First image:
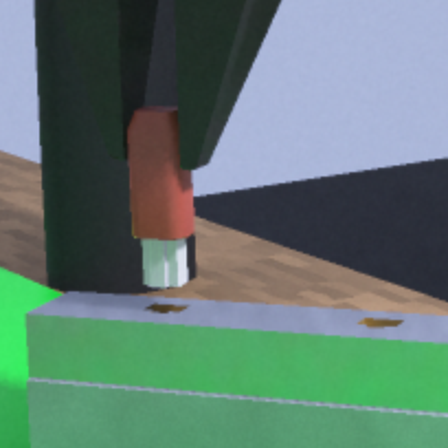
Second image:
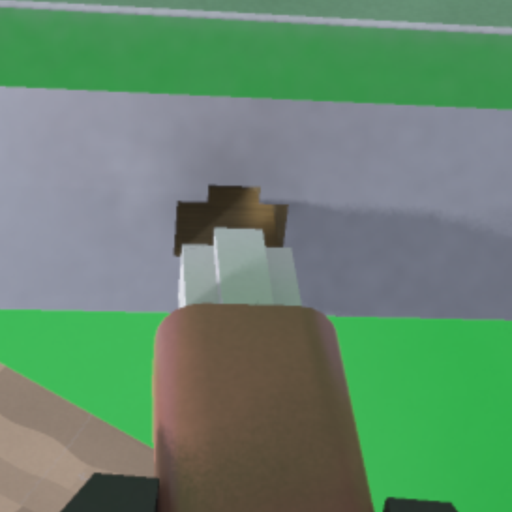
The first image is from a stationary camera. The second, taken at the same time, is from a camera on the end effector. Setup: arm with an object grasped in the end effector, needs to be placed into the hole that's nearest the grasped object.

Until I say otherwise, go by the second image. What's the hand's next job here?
It's lined up and straight, so guide it straight in.
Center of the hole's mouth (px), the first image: (166, 307)
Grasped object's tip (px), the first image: (165, 283)
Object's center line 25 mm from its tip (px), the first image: (162, 202)
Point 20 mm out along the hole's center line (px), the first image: (163, 243)
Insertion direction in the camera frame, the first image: [0.05, 0.99, 0.10]
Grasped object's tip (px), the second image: (234, 270)
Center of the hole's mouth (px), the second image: (230, 230)
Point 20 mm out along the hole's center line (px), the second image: (243, 340)
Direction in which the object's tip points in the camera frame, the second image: [-0.10, -0.55, 0.83]
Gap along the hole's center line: 7.4 mm
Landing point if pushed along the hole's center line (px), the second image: (229, 232)
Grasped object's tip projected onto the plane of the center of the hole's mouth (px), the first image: (167, 307)
